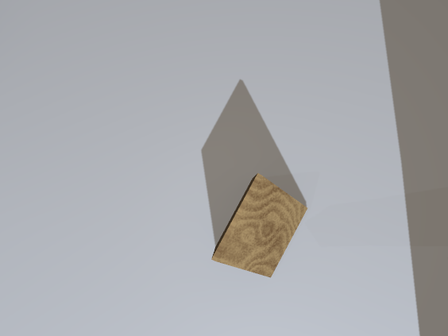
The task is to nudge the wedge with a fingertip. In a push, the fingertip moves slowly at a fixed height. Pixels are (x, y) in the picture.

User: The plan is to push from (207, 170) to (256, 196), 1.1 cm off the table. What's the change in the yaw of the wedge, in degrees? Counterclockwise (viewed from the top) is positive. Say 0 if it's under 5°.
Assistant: -30
